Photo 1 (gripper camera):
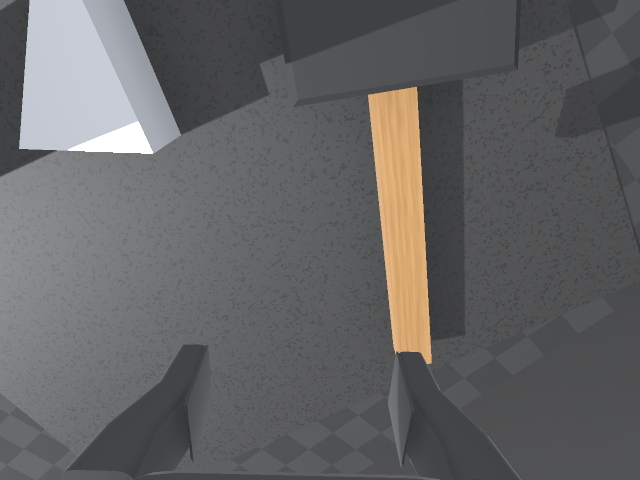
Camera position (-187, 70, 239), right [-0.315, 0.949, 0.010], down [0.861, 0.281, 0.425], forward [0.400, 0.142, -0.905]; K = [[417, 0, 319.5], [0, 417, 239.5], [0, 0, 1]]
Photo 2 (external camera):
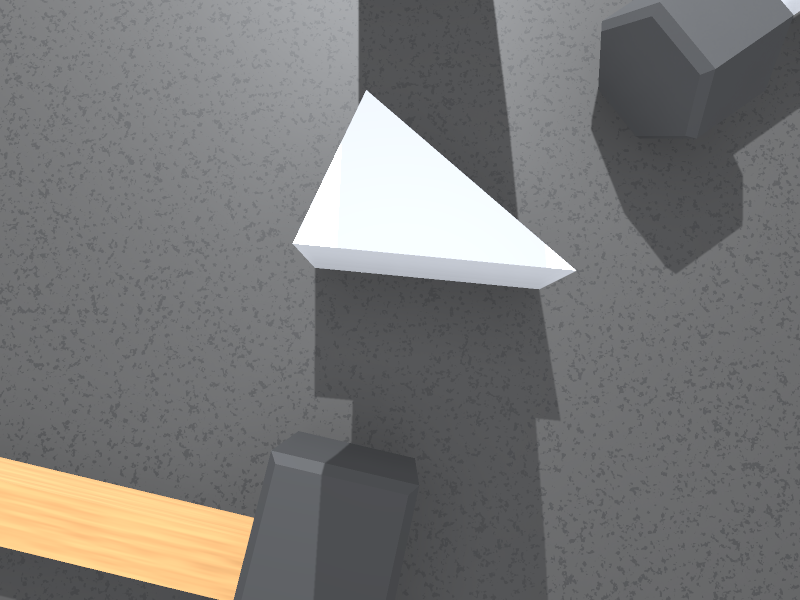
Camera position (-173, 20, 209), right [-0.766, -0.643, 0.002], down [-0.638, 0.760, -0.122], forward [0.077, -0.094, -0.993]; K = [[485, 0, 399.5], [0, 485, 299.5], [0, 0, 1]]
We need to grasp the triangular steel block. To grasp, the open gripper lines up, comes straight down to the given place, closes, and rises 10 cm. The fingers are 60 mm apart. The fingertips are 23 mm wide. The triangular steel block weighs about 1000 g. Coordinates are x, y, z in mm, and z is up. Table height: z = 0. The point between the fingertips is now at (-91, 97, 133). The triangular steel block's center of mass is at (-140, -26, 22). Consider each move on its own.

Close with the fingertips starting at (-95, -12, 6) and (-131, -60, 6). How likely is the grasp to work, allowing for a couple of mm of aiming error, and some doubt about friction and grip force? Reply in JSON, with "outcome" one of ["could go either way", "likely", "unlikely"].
{"outcome": "unlikely"}

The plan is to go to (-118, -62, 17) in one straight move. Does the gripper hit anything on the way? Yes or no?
Yes

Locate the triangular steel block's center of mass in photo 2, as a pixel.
(409, 218)

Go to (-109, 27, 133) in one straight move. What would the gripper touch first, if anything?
Nothing
